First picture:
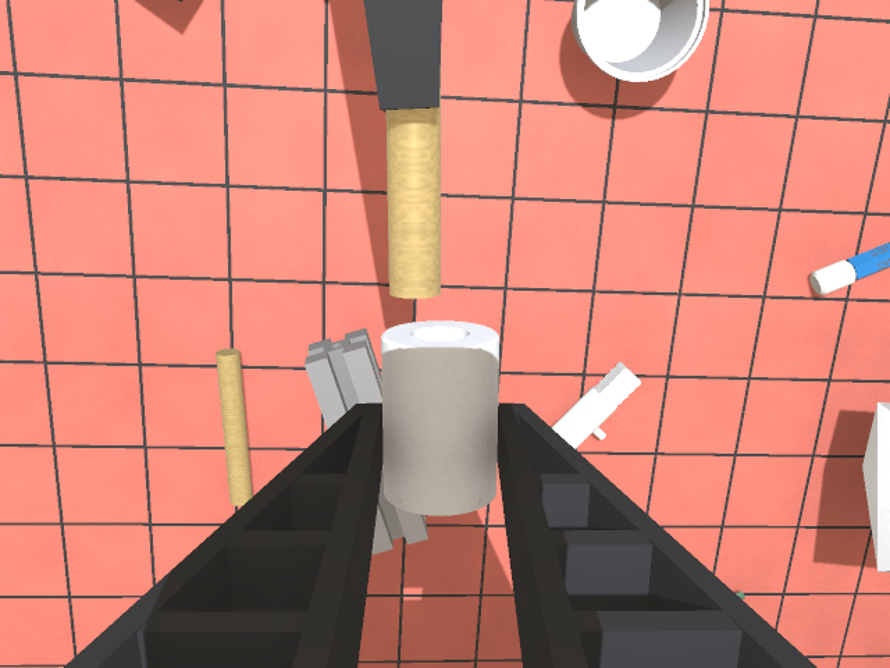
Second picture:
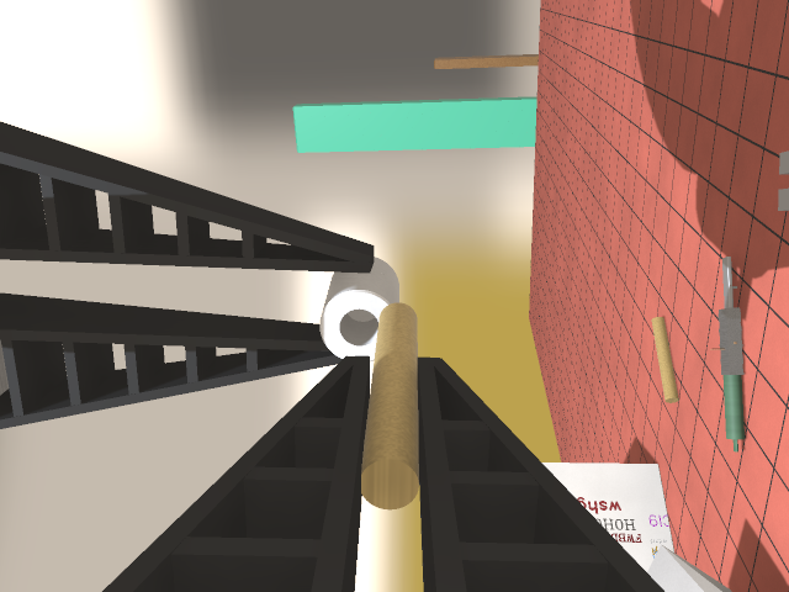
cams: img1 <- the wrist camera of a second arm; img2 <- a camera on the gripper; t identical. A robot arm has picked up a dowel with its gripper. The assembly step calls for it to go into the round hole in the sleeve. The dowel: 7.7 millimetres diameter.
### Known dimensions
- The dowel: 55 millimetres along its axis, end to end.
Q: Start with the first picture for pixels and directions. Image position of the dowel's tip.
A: [415, 293]

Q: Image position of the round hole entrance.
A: [440, 333]

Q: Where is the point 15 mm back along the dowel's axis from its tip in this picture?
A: [414, 191]

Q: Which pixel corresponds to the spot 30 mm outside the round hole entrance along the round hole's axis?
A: [440, 113]

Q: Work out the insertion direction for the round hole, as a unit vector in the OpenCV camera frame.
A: [0.00, 0.97, 0.24]

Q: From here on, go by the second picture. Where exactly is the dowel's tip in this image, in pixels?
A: [398, 320]

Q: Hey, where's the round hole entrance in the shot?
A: [359, 327]

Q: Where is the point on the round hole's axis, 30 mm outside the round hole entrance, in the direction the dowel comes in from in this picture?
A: [349, 397]

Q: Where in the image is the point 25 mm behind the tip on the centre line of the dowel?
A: [395, 377]

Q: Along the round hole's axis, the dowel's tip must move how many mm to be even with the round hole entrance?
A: 4.2 mm

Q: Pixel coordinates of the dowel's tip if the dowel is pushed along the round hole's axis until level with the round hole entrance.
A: [398, 312]

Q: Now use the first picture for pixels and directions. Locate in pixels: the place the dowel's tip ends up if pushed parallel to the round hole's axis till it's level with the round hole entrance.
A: [415, 320]

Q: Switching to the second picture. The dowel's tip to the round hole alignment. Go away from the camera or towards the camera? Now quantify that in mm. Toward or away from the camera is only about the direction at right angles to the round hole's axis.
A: 4.1 mm away

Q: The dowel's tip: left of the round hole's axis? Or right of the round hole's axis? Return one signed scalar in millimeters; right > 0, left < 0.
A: 7.8

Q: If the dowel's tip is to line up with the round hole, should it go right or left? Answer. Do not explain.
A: left

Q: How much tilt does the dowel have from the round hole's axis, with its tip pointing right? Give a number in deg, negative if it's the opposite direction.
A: 1

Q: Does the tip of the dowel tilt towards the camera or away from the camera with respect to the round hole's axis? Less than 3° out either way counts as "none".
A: none
